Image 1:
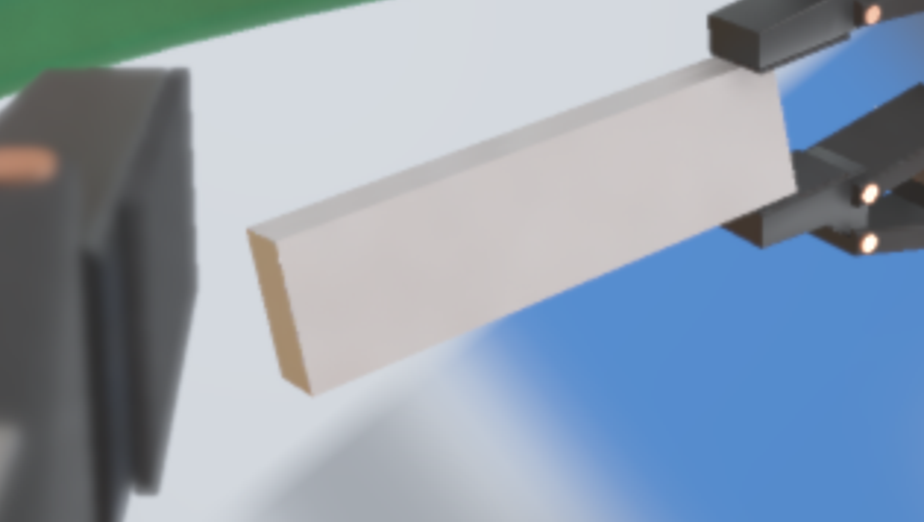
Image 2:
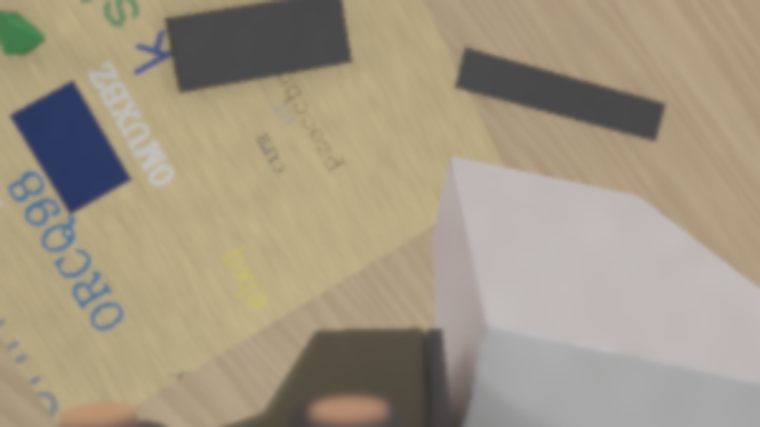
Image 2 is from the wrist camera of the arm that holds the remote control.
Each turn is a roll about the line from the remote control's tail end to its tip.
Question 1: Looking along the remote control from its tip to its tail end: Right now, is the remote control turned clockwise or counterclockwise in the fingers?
Counterclockwise
